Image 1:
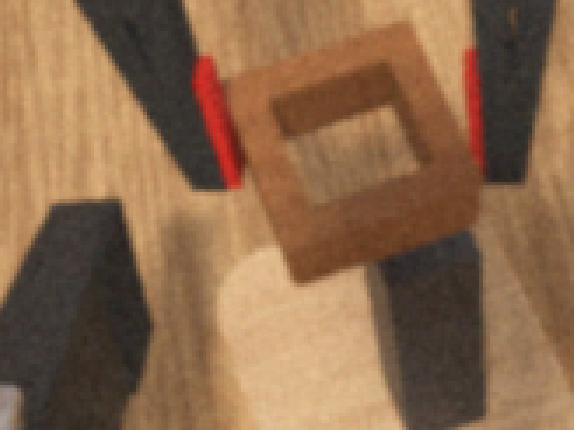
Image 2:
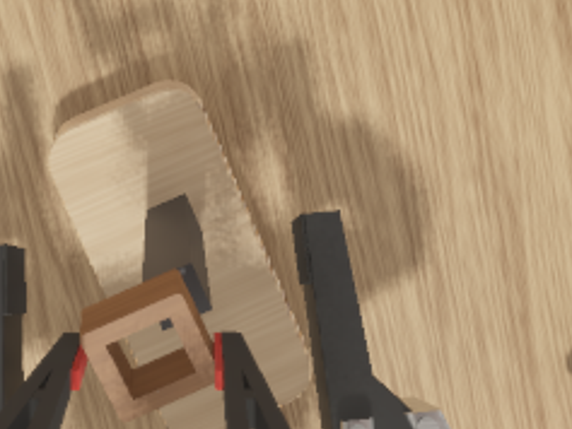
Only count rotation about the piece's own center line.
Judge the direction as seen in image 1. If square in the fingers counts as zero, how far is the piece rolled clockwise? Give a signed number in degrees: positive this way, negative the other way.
-23

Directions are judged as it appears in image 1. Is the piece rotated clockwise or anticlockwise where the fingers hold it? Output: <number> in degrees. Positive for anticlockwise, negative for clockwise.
23

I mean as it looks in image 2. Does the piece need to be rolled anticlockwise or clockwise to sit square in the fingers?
clockwise

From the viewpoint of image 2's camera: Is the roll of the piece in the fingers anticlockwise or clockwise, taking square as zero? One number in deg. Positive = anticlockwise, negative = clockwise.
23
